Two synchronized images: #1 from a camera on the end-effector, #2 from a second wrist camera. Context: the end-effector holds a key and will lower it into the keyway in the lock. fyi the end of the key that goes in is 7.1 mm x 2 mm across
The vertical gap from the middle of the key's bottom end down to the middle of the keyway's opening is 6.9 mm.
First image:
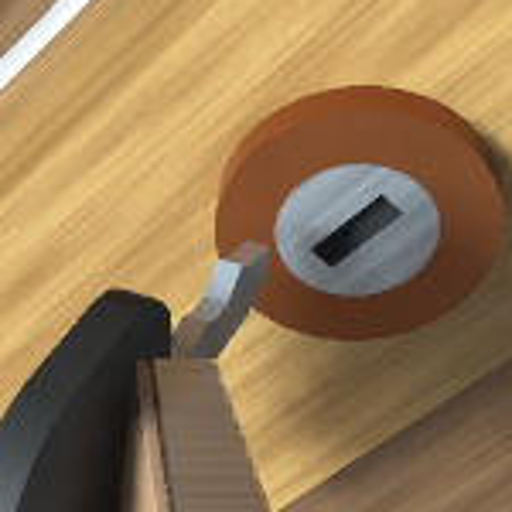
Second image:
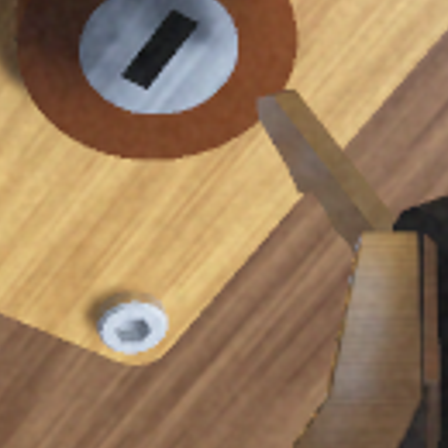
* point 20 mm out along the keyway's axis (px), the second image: (184, 202)
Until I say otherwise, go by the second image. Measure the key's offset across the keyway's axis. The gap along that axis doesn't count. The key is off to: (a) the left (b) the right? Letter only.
b
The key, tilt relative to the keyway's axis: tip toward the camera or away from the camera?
toward
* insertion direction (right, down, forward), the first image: [0.20, -0.67, 0.71]
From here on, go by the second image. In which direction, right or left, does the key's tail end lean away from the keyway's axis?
right
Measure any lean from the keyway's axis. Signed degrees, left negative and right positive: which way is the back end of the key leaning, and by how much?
+18°
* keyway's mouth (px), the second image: (159, 49)
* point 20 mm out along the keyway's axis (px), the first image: (357, 386)
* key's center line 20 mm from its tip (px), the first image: (160, 384)
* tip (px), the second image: (268, 104)
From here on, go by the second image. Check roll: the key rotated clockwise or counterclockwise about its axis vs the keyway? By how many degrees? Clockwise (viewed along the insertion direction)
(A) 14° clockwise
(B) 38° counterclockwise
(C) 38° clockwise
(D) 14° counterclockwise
B
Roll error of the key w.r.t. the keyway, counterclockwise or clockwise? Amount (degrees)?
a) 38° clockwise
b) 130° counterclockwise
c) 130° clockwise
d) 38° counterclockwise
d
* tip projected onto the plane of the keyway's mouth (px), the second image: (257, 55)
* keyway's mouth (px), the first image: (356, 231)
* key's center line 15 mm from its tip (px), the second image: (354, 219)
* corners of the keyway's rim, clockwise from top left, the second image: (172, 8), (199, 23), (147, 89), (119, 76)
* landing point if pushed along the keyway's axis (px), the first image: (259, 206)
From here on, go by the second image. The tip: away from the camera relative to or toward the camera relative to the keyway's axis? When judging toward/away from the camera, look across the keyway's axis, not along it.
away
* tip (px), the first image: (256, 255)
